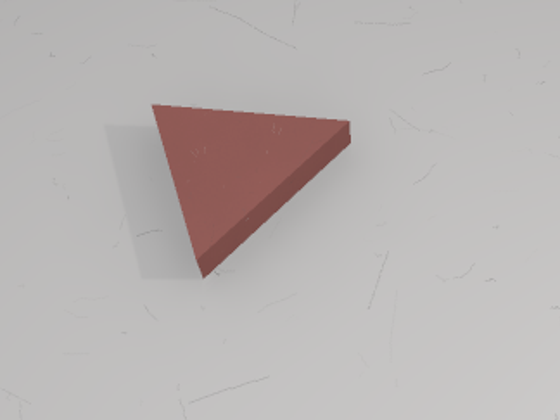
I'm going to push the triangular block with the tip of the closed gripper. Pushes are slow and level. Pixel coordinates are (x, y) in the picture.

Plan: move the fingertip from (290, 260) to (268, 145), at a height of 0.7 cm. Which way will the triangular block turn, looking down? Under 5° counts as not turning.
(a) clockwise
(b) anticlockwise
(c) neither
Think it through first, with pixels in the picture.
In the picture, it goes mostly up.
The center of mass is at (235, 169).
The push's line passes right of the center of mass.
Pushing up, right of the center of mass, turns it counterclockwise.
Answer: b
